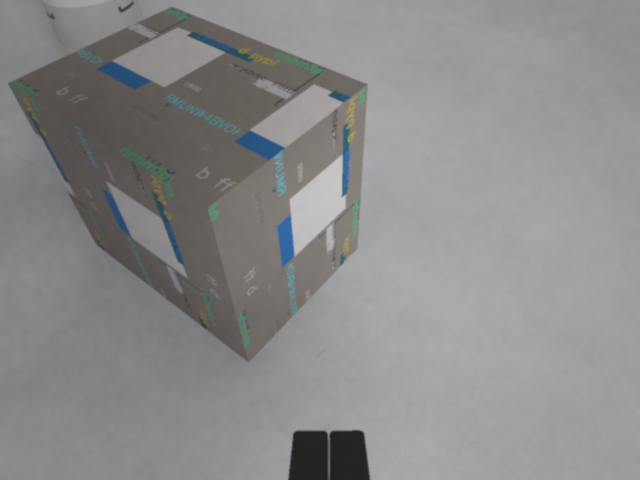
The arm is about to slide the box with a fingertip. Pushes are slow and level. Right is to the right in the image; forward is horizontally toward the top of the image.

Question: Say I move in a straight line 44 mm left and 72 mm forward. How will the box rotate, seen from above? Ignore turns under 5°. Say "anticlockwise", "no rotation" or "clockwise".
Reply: clockwise

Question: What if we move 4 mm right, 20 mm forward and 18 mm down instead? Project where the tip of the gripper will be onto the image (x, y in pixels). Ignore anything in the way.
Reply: [343, 390]

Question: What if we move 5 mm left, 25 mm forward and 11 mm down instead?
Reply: [309, 355]

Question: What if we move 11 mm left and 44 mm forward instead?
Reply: [284, 272]

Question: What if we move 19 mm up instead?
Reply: [328, 406]
